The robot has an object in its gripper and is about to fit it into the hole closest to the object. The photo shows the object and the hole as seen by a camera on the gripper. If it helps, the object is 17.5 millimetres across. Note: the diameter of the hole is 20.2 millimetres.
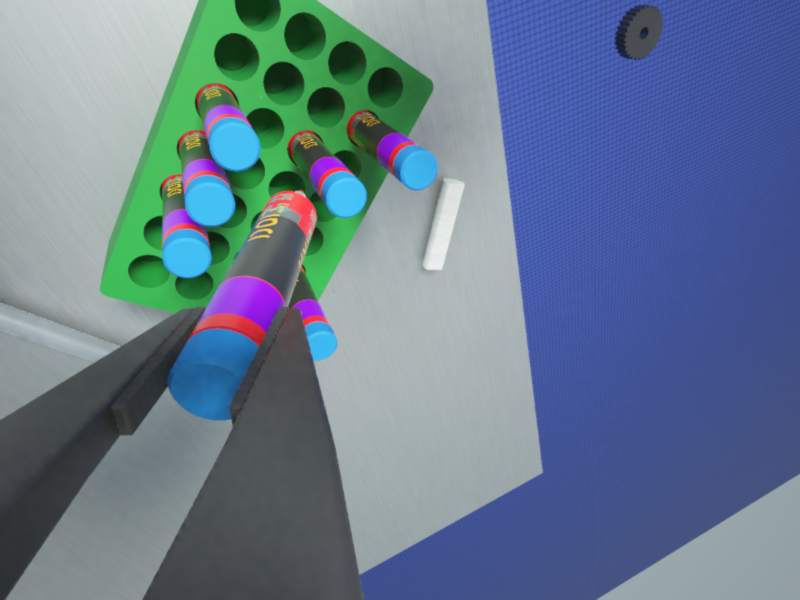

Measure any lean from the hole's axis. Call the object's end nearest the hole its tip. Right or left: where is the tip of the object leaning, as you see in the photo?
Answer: right

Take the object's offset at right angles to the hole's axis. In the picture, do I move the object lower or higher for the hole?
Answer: Move it higher in the picture.

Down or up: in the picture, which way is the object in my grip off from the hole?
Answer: down

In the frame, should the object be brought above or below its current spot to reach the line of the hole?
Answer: Above
